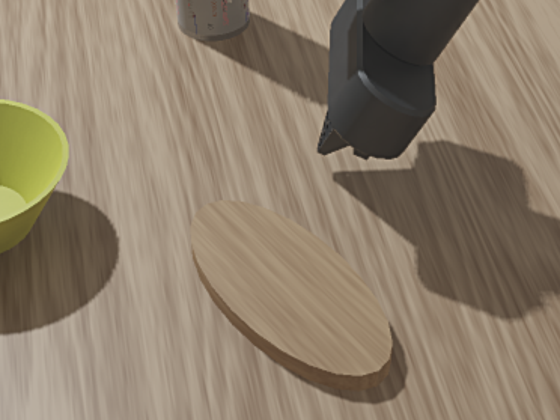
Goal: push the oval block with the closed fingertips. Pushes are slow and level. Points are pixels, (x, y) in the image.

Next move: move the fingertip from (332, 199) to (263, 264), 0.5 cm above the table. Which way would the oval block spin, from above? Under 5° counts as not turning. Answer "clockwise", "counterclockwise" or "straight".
counterclockwise
